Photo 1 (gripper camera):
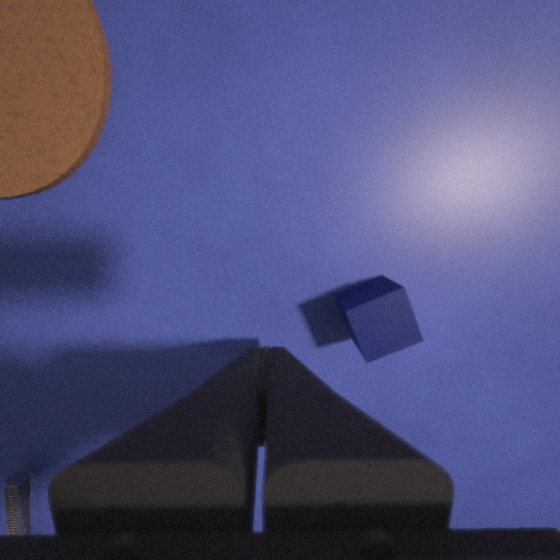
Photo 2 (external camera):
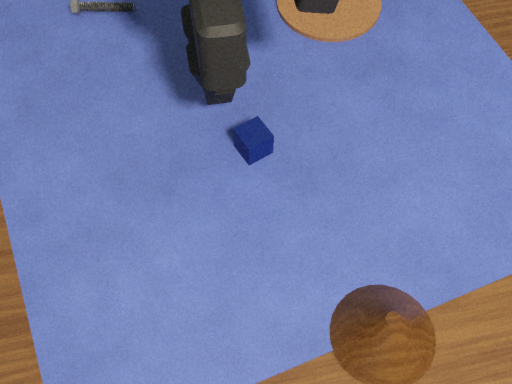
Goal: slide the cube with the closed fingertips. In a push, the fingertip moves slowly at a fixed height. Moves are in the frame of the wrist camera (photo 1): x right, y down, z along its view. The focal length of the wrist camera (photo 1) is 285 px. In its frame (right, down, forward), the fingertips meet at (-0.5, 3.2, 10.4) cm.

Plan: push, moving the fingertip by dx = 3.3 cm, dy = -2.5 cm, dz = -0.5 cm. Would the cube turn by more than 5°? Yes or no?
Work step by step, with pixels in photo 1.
The push goes from (267, 368) to (362, 300).
In photo 1, it goes mostly right.
The center of mass is at (374, 316). Projected to the push's height, it's at (377, 319).
The push's line passes above the center of mass.
Pushing right, above the center of mass, turns it clockwise.
Answer: Yes

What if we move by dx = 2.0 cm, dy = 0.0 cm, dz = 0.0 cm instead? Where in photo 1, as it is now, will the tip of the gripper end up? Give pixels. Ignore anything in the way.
(321, 368)

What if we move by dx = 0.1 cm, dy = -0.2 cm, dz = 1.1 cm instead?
(270, 356)

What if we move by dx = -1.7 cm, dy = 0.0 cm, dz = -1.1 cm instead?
(213, 378)
